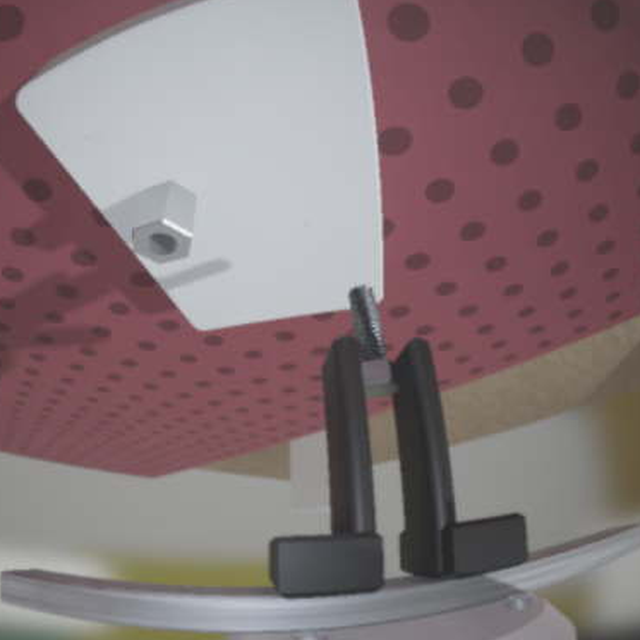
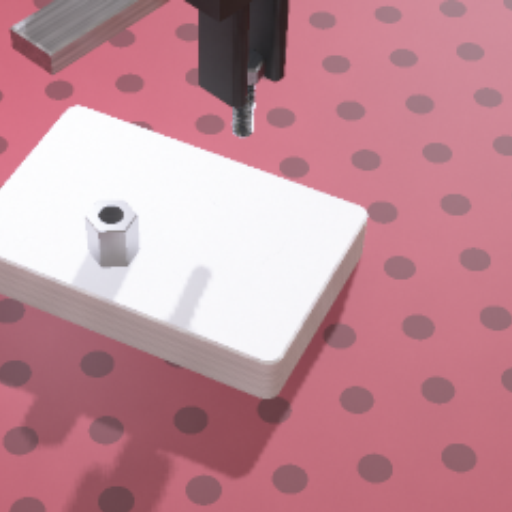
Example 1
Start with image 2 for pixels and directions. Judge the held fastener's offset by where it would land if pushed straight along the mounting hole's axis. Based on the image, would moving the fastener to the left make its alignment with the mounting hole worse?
No

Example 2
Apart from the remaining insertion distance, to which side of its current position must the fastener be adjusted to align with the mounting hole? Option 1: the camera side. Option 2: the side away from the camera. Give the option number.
1

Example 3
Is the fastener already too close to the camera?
No

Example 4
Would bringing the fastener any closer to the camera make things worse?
No
